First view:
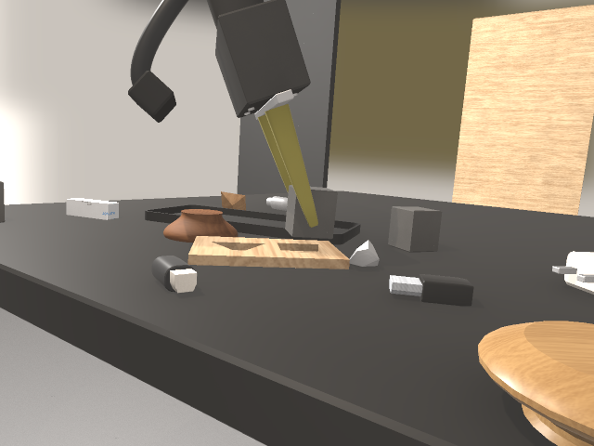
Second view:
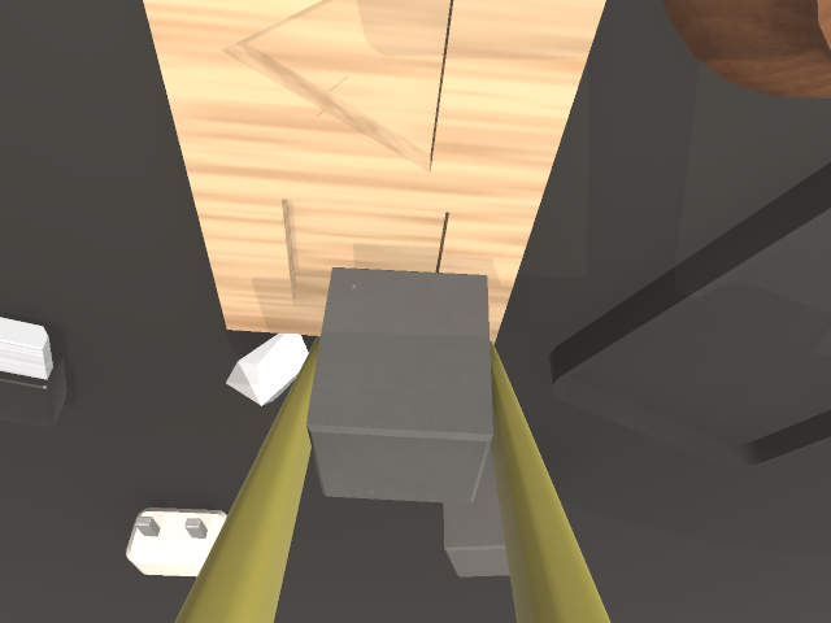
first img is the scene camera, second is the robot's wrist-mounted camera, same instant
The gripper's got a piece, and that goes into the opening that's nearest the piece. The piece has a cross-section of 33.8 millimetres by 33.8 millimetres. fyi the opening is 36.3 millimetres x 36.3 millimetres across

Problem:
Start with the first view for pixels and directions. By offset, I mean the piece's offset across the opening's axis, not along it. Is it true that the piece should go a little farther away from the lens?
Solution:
No
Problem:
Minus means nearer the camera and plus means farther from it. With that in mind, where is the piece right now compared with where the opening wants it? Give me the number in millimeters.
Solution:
+12.5 mm
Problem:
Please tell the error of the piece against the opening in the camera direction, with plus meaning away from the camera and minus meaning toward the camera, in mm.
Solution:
+12.5 mm
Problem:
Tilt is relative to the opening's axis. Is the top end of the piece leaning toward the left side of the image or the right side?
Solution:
Right side
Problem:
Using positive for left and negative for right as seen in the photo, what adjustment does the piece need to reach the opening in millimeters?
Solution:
+4.8 mm
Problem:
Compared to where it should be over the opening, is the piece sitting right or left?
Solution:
right
